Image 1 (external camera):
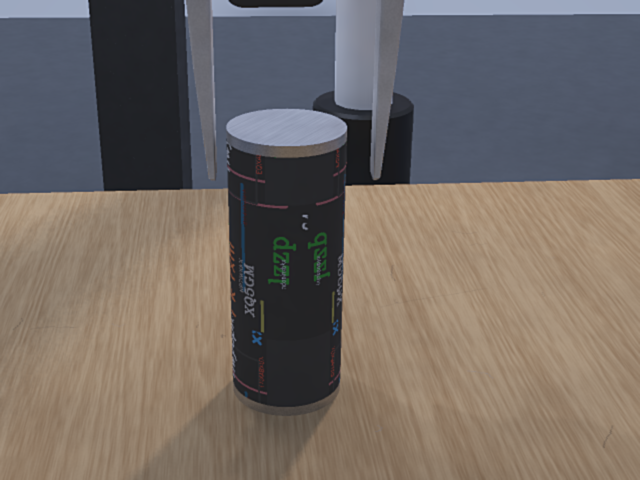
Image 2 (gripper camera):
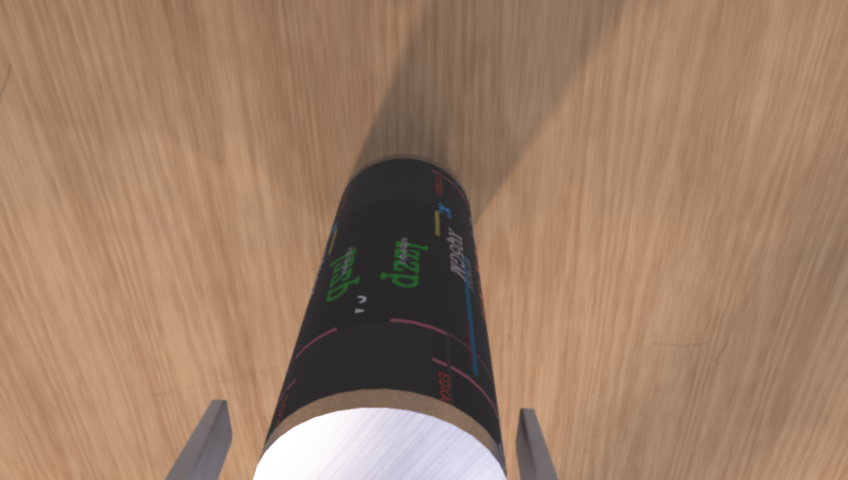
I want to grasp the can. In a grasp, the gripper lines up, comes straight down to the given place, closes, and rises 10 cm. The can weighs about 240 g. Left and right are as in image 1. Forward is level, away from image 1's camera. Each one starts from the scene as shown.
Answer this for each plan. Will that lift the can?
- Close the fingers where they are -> Yes.
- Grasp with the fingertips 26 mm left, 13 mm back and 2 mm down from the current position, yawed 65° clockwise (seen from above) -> No.
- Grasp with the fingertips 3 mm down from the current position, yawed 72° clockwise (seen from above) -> Yes.
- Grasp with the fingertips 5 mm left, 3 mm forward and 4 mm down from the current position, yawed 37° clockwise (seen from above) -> Yes.
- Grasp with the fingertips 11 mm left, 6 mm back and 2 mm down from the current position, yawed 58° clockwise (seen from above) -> Yes.
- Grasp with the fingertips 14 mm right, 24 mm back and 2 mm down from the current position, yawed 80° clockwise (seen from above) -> No.
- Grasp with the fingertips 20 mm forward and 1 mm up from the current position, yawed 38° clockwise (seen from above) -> No.
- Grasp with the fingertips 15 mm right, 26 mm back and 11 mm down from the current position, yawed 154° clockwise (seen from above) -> No.
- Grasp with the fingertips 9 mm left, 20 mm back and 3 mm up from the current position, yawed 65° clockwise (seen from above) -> No.
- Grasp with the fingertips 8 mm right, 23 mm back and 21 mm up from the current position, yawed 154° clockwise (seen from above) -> No.
